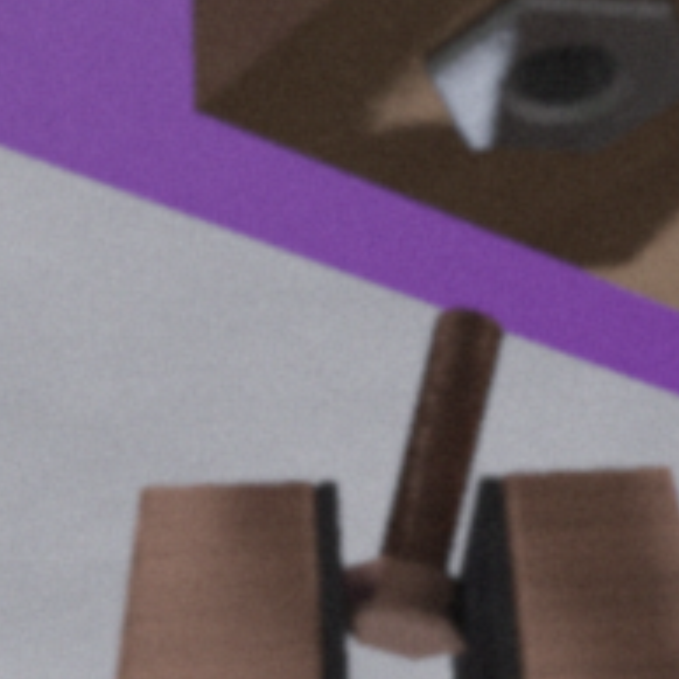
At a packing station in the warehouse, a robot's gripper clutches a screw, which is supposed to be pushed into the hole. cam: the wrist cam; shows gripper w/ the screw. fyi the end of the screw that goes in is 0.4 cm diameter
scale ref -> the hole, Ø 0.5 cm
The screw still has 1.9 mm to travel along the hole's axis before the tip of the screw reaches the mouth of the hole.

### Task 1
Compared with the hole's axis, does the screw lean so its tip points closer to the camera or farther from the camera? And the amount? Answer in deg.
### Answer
Farther, 4°
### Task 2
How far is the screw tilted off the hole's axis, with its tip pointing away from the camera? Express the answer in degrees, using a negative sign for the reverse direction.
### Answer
+4
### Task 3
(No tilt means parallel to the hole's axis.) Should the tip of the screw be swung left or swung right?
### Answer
It should be swung left.
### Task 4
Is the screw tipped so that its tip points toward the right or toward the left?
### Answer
Its tip points toward the right.
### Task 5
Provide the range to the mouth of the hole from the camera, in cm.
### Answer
8.8 cm
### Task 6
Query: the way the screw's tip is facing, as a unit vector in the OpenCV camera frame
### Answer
[0.22, -0.88, 0.42]
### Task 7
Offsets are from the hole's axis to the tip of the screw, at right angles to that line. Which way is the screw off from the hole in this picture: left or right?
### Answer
left
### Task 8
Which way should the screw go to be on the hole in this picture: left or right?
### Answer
right
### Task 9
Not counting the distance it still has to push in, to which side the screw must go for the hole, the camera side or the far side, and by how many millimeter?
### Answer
To the camera side, 18.4 mm.
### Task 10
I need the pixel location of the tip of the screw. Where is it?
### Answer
(470, 324)
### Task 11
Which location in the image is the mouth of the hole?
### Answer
(564, 84)
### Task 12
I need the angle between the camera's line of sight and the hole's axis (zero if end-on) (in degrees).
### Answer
55°
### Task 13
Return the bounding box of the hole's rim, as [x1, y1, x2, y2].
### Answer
[510, 51, 618, 116]
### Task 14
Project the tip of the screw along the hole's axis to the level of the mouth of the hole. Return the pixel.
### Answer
(467, 293)
